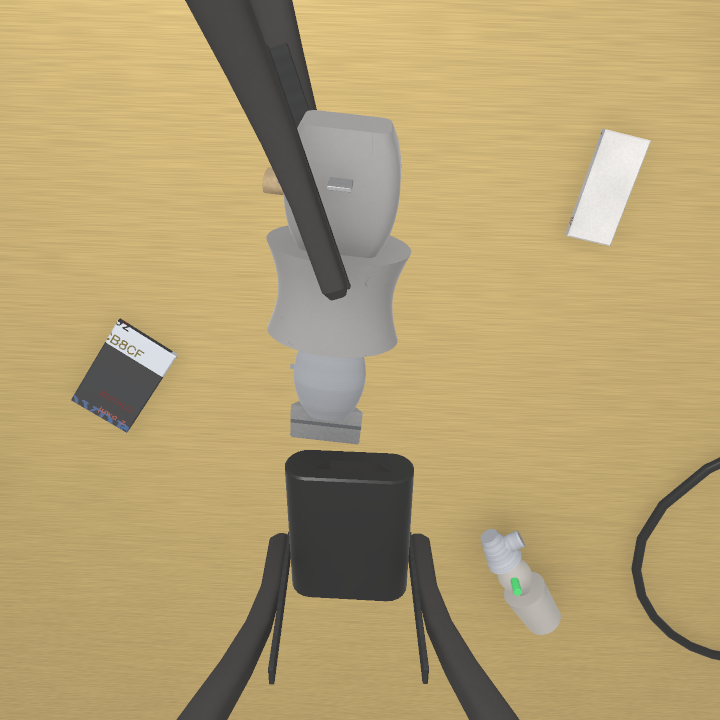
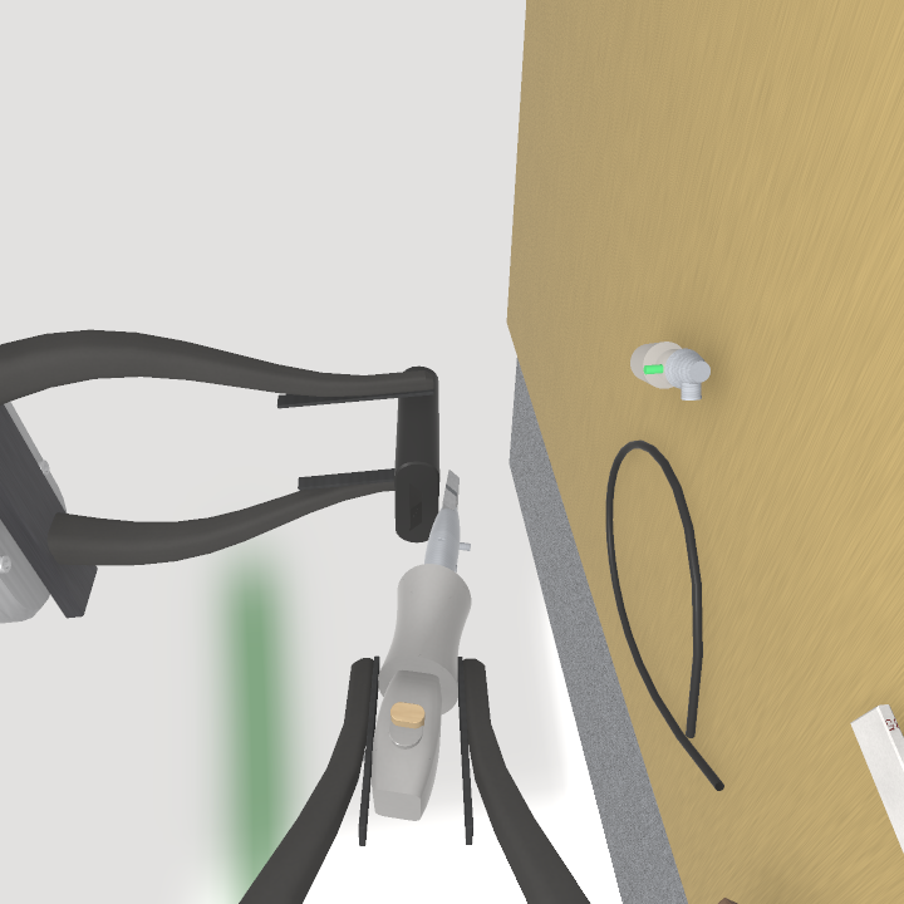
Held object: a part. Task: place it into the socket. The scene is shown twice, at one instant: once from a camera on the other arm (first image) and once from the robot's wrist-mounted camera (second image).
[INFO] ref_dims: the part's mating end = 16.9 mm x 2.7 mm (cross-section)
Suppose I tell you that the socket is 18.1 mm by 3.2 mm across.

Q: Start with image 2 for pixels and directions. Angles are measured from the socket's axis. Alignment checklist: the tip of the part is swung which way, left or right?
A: right
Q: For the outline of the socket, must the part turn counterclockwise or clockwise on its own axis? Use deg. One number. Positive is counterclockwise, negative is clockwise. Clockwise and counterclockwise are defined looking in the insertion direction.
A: 0.0
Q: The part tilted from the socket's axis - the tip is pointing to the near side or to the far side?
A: near side
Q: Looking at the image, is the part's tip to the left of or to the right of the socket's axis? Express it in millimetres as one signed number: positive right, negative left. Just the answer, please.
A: 9.6
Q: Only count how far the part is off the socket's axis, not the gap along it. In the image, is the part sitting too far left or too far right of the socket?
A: Right
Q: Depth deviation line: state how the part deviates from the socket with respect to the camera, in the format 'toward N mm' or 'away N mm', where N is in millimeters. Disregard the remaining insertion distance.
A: toward 7.3 mm
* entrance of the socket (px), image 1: (353,465)
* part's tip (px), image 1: (325,437)
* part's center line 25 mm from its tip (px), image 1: (330,356)
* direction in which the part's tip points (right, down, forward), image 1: [-0.09, 0.78, 0.62]
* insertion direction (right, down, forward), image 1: [-0.01, 0.87, 0.49]
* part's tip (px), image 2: (453,490)
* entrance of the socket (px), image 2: (415,507)
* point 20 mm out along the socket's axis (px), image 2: (414,569)
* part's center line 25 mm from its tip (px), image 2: (438,574)
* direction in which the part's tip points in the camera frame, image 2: [0.13, -0.74, 0.66]
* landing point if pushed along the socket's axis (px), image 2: (453,487)
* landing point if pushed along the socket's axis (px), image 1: (325,440)
